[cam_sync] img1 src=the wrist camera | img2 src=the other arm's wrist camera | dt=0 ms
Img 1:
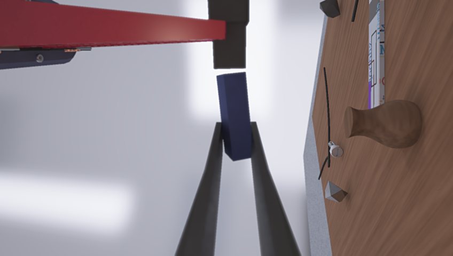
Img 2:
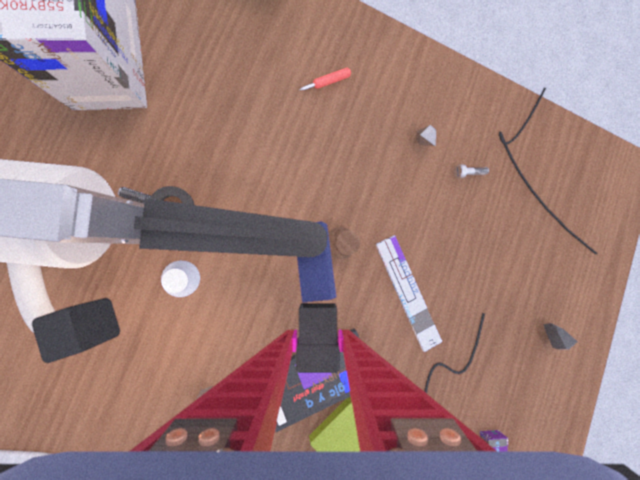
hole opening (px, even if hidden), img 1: [230, 67]
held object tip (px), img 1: [230, 73]
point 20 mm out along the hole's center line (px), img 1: [230, 103]
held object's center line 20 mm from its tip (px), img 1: [233, 109]
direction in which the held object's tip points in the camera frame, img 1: [-0.11, -0.98, -0.19]
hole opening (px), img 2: [318, 305]
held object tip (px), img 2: [319, 300]
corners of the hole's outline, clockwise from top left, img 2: [302, 303], [333, 303], [334, 307], [301, 307]
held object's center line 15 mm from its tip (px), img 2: [316, 275]
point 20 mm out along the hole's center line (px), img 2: [318, 272]
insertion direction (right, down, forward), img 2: [0.00, 1.00, -0.04]
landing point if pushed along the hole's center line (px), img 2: [319, 305]
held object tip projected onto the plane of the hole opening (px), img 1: [230, 67]

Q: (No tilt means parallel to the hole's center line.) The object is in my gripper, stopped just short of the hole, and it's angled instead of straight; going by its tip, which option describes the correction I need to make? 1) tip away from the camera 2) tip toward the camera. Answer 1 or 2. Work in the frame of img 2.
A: 1

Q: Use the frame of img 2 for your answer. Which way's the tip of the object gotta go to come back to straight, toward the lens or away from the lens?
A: Away

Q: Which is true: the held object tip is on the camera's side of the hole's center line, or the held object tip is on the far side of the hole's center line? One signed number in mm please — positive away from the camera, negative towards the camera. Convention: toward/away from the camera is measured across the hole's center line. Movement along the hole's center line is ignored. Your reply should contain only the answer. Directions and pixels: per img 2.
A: -0.1

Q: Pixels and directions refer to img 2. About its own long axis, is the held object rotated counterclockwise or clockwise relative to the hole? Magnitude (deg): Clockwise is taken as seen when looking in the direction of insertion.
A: 17° clockwise

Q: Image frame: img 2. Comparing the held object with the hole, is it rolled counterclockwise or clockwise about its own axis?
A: clockwise

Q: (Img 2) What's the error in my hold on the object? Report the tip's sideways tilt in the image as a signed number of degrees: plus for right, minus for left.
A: 7°

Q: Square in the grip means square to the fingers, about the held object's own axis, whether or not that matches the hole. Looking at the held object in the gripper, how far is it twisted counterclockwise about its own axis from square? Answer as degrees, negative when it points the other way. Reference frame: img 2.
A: -17
